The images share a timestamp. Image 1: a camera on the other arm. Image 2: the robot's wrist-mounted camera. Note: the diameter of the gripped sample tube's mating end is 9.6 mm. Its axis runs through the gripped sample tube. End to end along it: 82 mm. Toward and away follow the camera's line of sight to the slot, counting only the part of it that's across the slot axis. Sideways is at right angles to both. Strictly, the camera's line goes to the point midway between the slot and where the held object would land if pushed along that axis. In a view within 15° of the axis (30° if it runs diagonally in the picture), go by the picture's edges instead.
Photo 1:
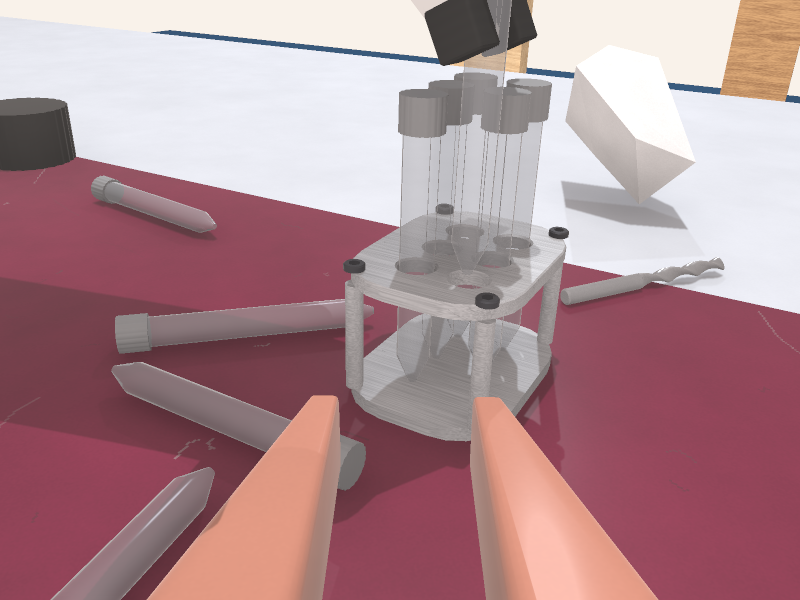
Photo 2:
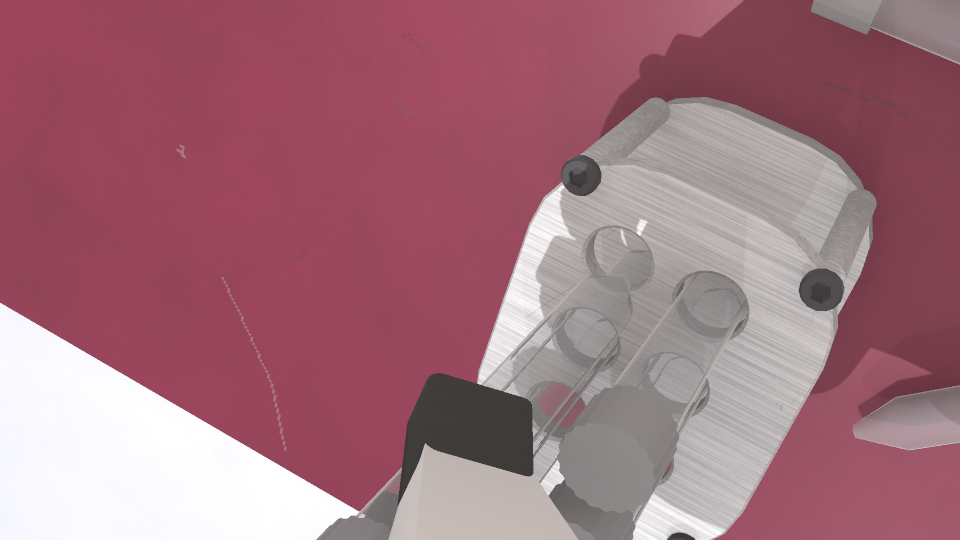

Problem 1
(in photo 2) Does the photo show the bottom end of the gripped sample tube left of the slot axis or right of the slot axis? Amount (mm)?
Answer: right, 3 mm
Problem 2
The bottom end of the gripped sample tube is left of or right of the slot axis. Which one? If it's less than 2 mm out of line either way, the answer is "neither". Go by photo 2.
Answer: right
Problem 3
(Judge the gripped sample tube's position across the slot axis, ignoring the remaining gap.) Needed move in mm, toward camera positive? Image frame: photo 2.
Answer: 2 mm
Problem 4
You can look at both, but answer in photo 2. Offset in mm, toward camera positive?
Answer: -2 mm
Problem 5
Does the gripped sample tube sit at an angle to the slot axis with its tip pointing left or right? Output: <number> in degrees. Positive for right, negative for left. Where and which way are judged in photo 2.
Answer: 0
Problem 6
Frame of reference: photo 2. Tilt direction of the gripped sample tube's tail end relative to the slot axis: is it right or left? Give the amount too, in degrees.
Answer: 0°
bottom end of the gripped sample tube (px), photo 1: [467, 273]
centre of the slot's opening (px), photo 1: [469, 278]
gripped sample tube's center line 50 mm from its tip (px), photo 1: [483, 78]
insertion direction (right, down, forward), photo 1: [-0.03, 0.89, 0.45]
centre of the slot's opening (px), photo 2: [617, 261]
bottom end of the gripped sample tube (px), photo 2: [621, 281]
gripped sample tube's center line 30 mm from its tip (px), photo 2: [544, 370]
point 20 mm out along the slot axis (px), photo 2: [568, 315]
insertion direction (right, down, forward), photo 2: [0.44, -0.38, 0.82]
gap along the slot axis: 0 mm
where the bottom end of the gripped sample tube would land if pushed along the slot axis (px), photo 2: [621, 281]
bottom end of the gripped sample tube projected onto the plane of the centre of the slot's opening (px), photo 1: [467, 273]
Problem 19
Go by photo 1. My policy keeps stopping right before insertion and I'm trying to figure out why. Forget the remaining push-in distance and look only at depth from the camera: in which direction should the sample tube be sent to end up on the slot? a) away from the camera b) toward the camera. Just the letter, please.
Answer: b
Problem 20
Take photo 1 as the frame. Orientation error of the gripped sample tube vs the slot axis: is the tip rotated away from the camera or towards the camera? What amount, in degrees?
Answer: 0°
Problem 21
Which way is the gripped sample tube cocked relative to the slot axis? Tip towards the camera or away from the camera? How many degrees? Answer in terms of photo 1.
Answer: 0°
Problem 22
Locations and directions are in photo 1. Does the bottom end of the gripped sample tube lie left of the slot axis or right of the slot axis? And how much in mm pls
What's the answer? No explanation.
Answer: left, 1 mm
